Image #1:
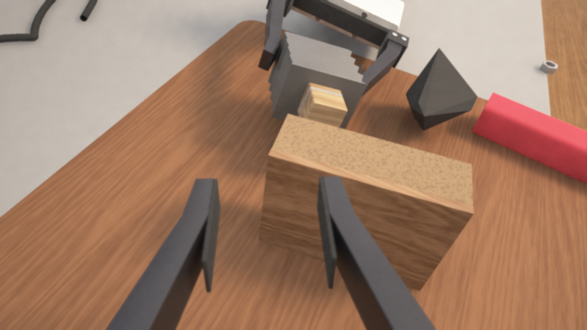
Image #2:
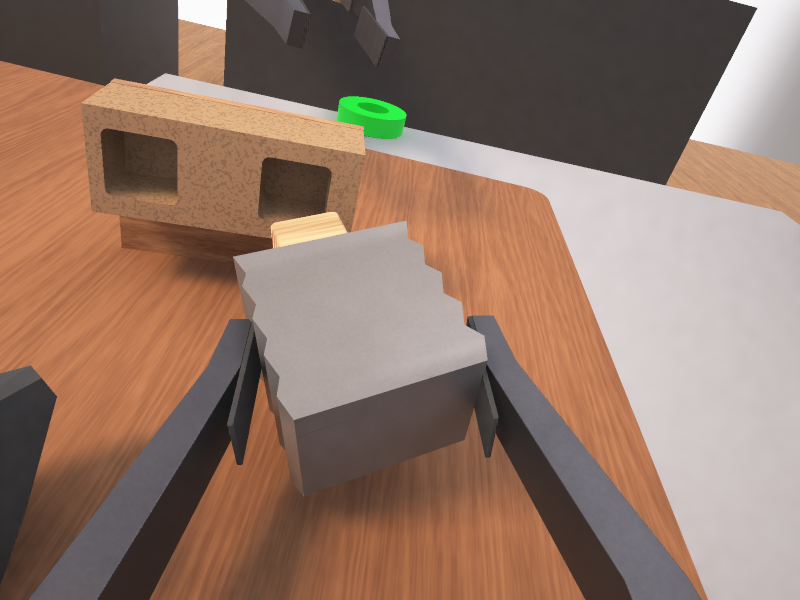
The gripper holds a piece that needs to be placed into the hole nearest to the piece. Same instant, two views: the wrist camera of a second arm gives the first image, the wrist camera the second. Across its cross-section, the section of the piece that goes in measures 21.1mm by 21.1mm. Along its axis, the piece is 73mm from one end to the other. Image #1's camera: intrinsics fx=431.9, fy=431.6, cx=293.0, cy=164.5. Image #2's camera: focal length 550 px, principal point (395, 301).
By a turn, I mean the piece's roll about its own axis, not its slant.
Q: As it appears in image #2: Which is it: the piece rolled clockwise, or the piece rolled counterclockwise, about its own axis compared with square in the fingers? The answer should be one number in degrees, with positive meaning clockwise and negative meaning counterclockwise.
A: 1.6
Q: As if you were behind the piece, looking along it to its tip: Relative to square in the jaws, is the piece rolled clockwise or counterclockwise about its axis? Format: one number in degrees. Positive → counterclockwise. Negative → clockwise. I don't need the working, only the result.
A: -1.6
